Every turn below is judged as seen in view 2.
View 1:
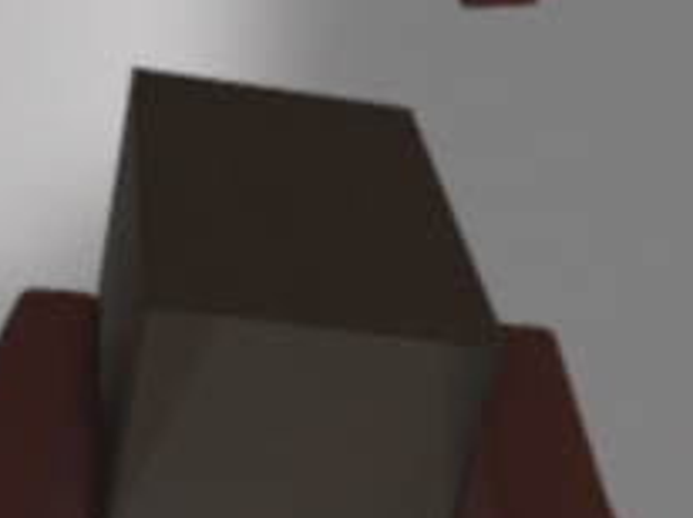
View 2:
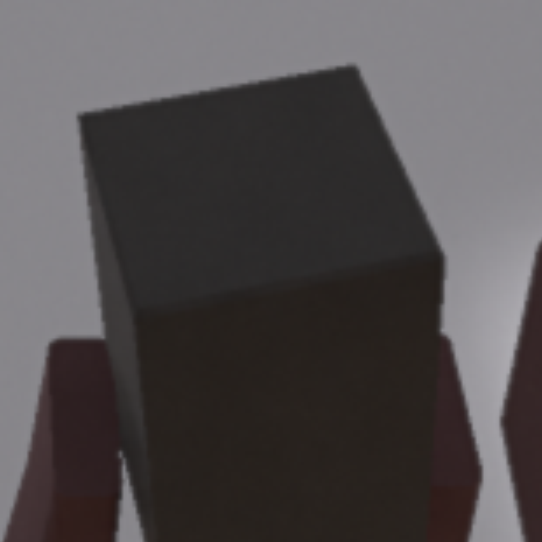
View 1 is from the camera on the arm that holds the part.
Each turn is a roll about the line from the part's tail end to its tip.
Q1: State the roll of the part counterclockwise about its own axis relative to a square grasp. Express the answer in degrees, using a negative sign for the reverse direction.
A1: 7
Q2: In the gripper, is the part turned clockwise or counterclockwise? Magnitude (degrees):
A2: Counterclockwise, 7 degrees
